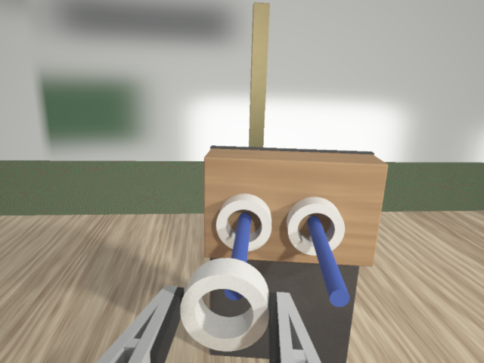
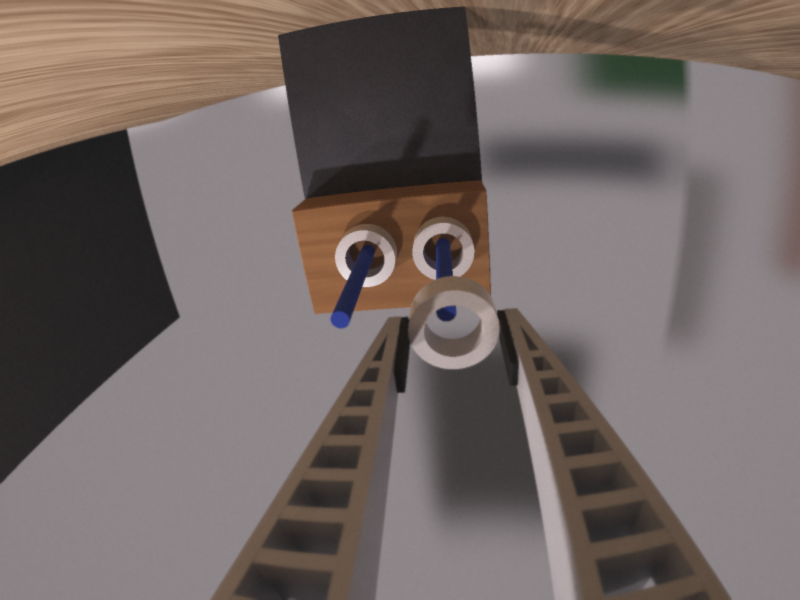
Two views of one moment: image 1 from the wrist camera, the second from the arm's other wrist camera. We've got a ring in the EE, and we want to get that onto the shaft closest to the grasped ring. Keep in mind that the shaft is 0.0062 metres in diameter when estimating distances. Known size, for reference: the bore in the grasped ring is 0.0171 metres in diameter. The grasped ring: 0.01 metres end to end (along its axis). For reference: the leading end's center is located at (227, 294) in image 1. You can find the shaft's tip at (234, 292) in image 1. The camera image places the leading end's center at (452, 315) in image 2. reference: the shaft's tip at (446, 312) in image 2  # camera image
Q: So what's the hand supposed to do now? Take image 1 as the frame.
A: It's lined up and straight, so slide it straight on.
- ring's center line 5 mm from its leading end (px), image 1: (226, 303)
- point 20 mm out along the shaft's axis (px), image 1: (227, 335)
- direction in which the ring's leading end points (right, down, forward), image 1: [0.06, -0.28, 0.96]
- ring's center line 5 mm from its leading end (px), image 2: (453, 323)
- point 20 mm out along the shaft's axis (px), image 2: (447, 348)
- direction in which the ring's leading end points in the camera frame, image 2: [0.07, -0.45, 0.89]
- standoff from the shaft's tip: 1.6 mm
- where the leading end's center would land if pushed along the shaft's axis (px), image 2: (452, 312)
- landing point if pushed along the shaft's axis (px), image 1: (228, 291)
